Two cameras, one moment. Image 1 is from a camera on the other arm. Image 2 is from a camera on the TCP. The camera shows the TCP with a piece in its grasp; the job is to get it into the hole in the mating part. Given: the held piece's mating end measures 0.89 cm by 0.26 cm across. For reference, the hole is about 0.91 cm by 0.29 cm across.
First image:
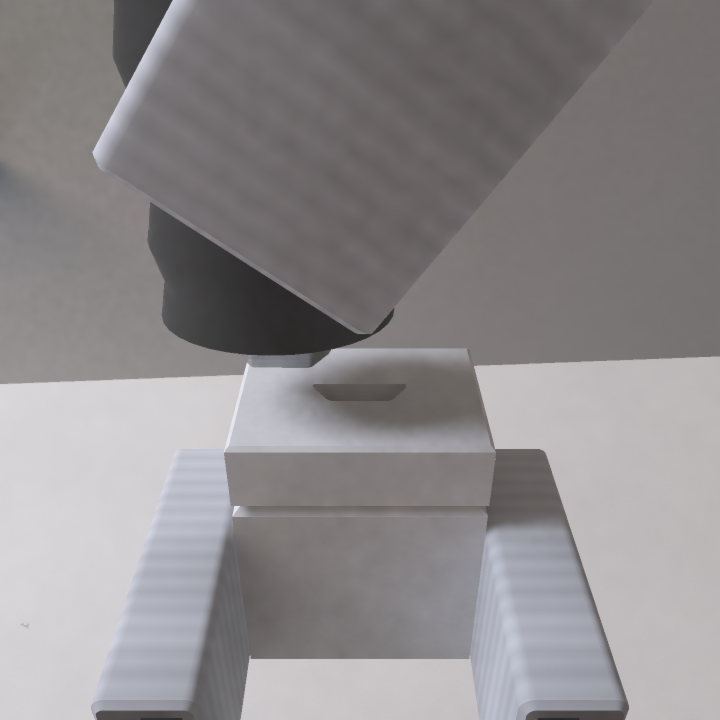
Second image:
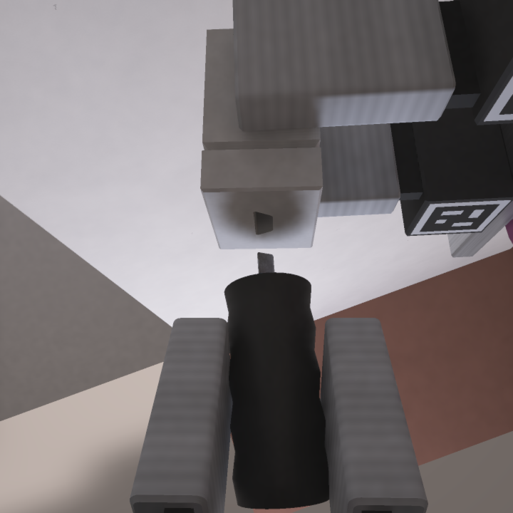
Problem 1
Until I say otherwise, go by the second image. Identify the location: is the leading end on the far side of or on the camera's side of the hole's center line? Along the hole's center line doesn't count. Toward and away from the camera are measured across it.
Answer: far side

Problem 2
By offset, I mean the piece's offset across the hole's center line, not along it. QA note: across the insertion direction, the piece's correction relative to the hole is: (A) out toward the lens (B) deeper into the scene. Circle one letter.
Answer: A

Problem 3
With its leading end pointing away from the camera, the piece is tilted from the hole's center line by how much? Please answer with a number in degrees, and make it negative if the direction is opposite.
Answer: 0

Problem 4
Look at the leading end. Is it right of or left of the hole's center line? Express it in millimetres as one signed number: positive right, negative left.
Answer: +0.3

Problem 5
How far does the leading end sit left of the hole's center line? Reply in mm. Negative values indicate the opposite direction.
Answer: -0.3

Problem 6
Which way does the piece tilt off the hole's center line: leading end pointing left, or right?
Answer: left

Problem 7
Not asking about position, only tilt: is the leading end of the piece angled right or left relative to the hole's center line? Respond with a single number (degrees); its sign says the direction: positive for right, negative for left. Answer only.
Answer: -4

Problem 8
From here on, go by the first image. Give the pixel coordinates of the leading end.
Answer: [282, 359]

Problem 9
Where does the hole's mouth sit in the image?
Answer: [359, 392]

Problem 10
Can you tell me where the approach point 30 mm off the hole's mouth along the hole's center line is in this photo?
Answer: [359, 49]

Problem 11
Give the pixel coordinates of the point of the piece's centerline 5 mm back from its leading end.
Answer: [279, 313]

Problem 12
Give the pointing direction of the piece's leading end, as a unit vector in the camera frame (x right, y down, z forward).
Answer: [0.00, 0.82, 0.58]

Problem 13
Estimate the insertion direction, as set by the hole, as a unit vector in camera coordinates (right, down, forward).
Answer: [0.00, 0.85, 0.53]

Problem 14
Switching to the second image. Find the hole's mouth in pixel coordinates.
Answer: [263, 223]

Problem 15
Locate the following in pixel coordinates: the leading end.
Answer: [265, 260]

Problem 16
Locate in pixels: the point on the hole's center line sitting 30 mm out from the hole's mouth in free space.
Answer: [265, 422]

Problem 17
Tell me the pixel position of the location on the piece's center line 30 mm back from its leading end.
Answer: [279, 449]

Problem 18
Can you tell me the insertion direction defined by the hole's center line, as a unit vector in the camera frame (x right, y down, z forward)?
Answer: [0.00, -0.94, 0.34]

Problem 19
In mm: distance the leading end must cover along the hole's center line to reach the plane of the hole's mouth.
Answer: 3.7 mm

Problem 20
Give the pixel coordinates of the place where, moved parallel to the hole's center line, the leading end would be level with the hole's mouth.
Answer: [265, 240]

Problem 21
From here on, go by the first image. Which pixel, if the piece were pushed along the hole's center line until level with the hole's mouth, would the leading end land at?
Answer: [284, 392]

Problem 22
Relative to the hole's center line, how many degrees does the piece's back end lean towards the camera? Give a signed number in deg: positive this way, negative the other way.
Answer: +4

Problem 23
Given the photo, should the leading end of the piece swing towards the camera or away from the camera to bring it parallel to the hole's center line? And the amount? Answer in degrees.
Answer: towards, 4°
